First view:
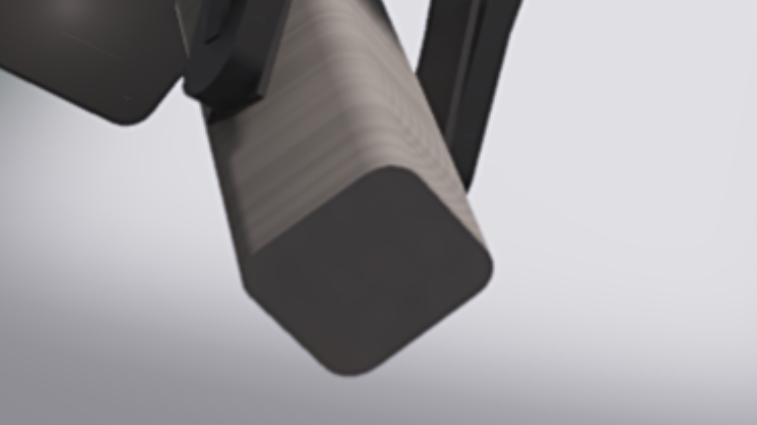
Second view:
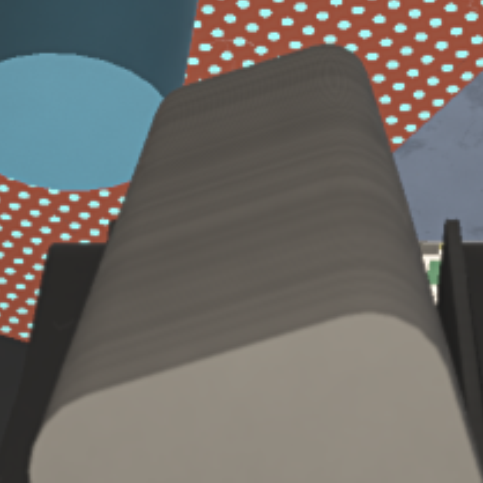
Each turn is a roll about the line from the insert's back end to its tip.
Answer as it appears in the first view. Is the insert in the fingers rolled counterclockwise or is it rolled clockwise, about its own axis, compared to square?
clockwise
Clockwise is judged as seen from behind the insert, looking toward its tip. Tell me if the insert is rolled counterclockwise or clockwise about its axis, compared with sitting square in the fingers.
counterclockwise
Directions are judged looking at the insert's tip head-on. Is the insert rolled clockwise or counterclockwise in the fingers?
clockwise
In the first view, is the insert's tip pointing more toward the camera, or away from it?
toward
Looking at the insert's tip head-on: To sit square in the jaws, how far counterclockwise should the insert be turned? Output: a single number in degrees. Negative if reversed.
17
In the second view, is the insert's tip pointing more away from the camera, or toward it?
away
